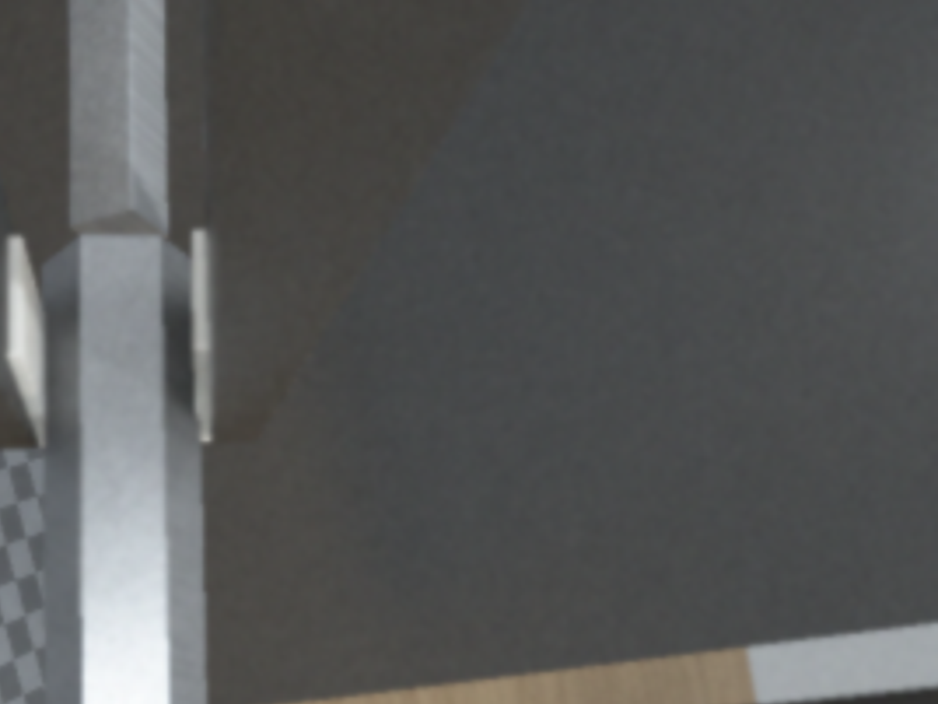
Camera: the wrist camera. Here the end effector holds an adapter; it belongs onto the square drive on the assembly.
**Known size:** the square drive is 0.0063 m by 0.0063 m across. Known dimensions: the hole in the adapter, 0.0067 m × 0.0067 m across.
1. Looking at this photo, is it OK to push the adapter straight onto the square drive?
Yes. It's lined up and straight, so slide it straight on.
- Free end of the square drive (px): (119, 231)
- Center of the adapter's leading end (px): (119, 261)
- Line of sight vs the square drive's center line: 65.6 degrees
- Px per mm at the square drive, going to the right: 11.7
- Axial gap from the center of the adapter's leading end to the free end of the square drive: 3 mm
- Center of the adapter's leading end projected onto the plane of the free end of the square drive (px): (119, 232)
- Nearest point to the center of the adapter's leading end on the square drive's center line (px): (119, 261)
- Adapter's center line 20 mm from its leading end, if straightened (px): (122, 489)
